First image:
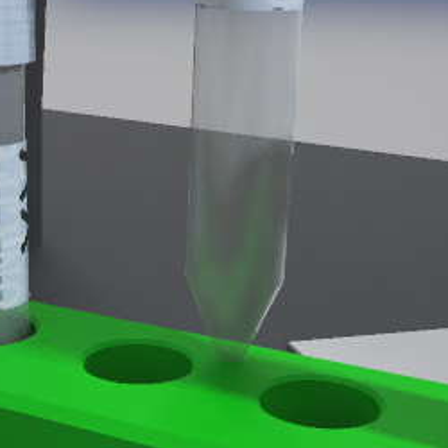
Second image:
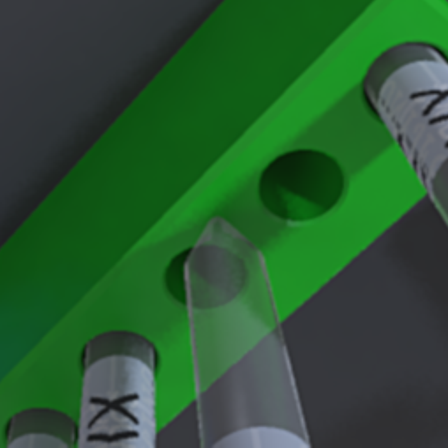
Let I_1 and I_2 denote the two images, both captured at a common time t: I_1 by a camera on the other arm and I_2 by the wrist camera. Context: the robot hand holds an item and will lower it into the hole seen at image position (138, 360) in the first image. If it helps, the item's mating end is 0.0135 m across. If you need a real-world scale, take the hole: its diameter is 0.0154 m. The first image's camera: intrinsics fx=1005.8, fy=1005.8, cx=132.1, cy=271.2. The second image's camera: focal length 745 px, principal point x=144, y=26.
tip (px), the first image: x=230, y=358
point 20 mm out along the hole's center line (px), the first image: x=140, y=222
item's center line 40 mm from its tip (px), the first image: x=245, y=71
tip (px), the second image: x=217, y=224
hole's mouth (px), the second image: x=205, y=279
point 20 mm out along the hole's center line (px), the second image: x=215, y=364
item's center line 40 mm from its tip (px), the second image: x=249, y=411
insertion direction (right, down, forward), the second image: [-0.01, -0.38, 0.92]
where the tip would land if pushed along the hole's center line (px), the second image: x=217, y=224
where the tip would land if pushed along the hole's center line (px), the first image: x=230, y=359
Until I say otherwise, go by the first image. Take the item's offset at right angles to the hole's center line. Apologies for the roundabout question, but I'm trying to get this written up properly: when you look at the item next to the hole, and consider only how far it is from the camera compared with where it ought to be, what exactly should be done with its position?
Move it closer to the camera
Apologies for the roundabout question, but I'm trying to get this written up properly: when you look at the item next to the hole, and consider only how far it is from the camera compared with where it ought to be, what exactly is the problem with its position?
It's too far from the camera
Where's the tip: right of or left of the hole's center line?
right
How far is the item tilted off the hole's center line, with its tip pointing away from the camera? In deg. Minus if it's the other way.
0
